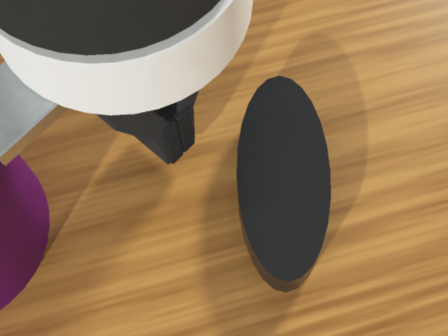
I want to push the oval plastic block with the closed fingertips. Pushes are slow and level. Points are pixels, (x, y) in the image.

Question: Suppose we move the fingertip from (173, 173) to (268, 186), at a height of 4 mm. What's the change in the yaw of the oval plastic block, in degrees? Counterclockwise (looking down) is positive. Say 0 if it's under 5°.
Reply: 0

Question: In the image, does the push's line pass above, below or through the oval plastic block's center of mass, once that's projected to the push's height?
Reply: Through it

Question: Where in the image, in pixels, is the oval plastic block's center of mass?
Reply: (282, 181)

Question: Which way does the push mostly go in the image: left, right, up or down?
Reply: right
